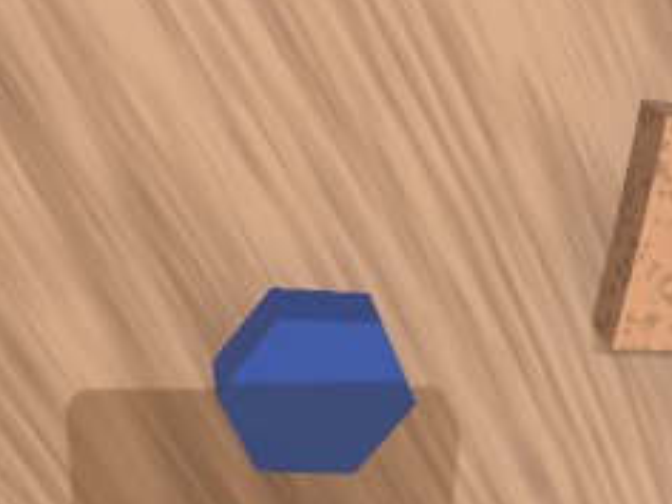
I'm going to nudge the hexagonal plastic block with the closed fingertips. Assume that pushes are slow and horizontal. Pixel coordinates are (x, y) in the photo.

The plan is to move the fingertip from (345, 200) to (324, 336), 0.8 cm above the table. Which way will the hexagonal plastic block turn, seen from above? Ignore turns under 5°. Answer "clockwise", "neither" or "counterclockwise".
neither

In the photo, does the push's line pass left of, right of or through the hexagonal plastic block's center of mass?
Through it

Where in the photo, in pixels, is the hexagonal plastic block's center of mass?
(313, 383)
